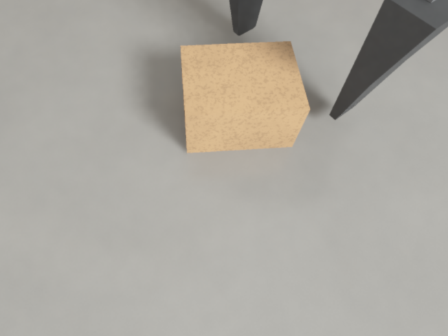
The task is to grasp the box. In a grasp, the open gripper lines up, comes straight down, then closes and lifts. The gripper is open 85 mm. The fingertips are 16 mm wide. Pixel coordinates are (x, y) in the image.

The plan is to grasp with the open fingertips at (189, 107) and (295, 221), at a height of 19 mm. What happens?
A finger hits the box on the way in.
